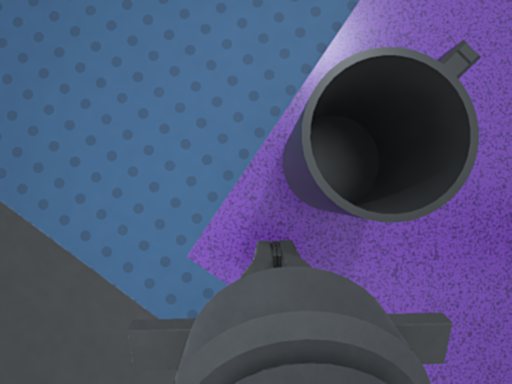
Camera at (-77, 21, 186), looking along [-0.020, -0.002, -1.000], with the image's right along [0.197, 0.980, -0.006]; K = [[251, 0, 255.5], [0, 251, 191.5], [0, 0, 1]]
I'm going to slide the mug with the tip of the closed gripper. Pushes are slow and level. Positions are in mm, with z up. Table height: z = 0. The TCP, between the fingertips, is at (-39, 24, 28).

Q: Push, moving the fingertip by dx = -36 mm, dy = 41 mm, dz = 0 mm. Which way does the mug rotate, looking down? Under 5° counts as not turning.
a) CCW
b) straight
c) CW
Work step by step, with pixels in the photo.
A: The push goes from (274, 254) to (326, 184).
In the photo, it goes mostly up.
The center of mass is at (356, 146). Projected to the push's height, it's at (351, 148).
The push's line passes through the center of mass.
Pushing up, through the center of mass, slides it with almost no turn.
Answer: b

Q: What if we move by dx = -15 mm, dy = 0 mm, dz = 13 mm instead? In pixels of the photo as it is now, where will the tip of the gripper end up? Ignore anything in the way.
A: (271, 233)

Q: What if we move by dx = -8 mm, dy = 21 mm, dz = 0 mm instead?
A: (305, 235)

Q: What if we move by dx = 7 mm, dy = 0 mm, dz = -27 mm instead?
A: (274, 255)

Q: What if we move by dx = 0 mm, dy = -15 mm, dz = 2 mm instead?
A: (251, 259)
